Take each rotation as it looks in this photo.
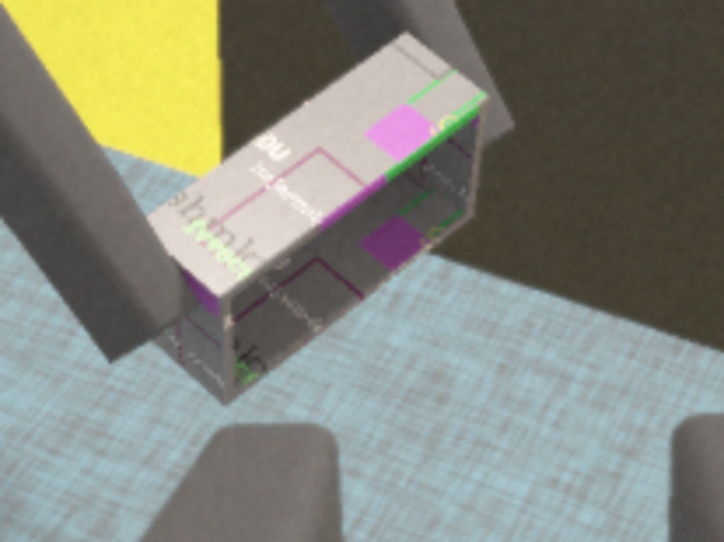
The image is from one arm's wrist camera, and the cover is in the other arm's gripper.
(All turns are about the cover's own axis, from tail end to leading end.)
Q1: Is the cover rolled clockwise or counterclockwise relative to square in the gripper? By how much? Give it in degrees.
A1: counterclockwise, 12 degrees
